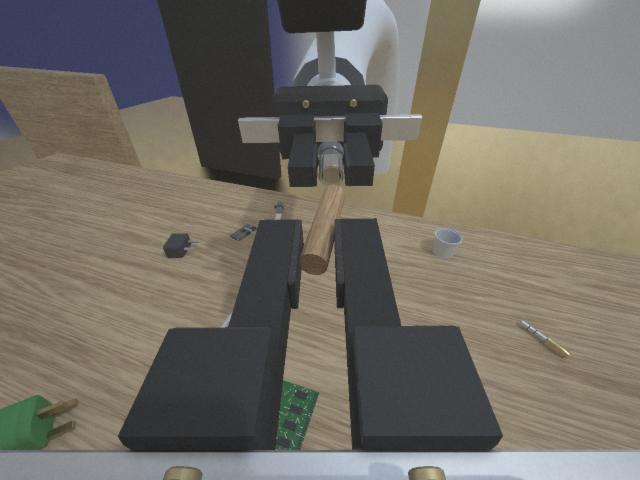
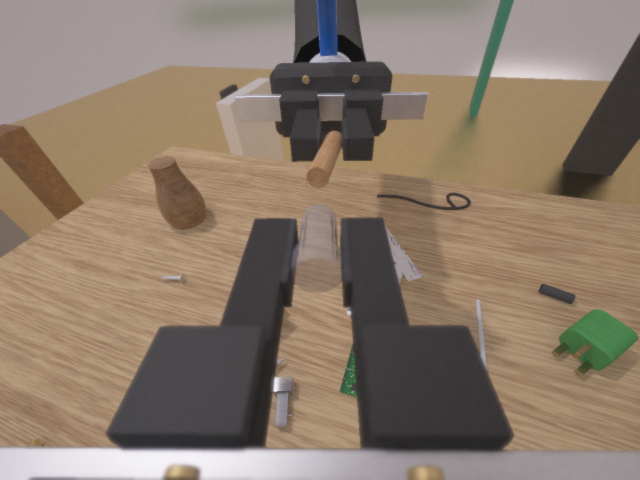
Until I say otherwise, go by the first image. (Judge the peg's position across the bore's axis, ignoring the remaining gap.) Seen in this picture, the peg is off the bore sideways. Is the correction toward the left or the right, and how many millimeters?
Toward the left, 1.3 mm
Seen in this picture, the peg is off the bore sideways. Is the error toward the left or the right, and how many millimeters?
Toward the right, 1.3 mm
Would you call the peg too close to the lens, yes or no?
Yes
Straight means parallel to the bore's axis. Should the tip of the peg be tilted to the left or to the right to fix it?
The tip should be tilted to the left.
